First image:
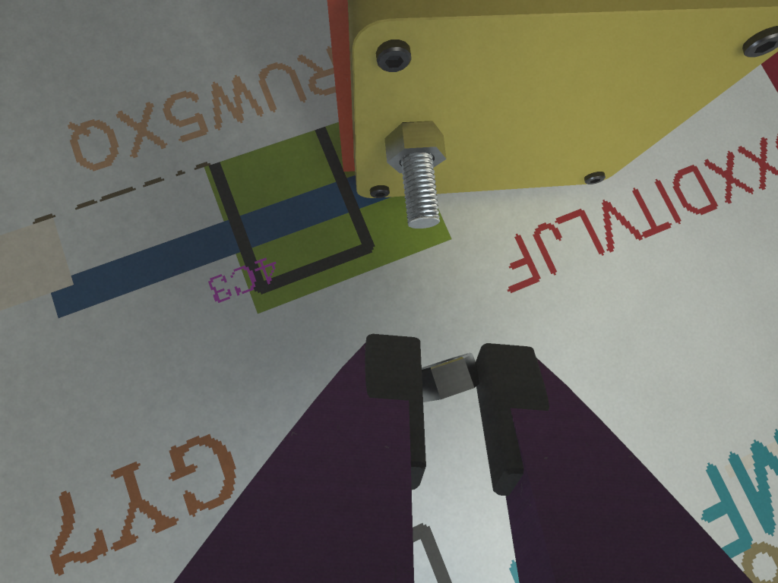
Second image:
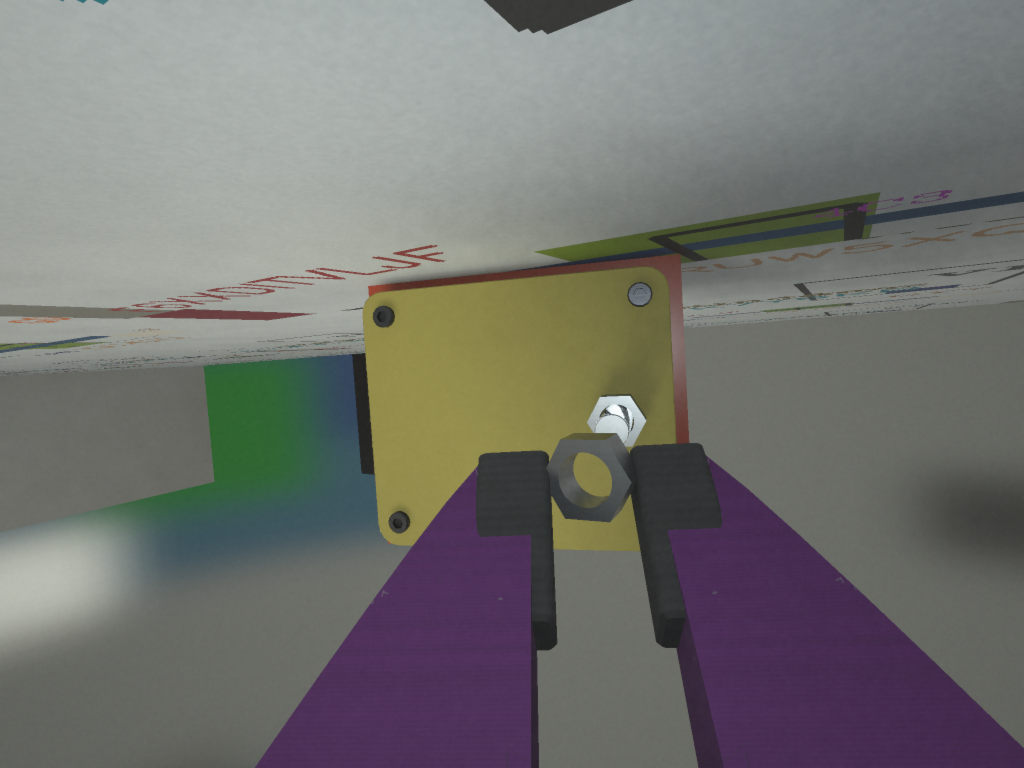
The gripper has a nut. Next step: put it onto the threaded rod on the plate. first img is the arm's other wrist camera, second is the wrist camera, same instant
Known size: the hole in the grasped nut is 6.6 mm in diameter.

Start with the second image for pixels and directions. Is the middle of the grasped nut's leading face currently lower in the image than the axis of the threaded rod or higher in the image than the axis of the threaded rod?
Lower
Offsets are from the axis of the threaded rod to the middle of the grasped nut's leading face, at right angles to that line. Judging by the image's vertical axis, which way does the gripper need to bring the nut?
Up
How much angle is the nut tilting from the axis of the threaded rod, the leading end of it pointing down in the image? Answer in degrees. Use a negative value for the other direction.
-1.4
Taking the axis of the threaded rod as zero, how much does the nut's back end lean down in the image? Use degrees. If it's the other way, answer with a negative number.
1.4
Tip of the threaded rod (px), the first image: (423, 223)
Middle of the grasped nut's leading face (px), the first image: (441, 362)
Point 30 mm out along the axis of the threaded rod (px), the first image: (443, 394)
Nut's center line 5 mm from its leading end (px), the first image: (451, 391)
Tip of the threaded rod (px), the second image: (611, 431)
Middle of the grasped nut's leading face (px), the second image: (598, 470)
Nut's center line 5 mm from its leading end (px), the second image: (584, 480)
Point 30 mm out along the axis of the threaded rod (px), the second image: (593, 469)
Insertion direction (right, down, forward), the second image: [0.24, -0.07, 0.97]
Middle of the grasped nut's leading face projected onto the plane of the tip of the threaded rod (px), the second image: (611, 438)
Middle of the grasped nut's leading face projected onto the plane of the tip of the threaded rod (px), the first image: (425, 221)
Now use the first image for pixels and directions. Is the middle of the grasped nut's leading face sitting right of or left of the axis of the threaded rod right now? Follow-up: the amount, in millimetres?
0.3 mm right
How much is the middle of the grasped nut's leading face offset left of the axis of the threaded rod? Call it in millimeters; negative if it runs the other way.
-0.3
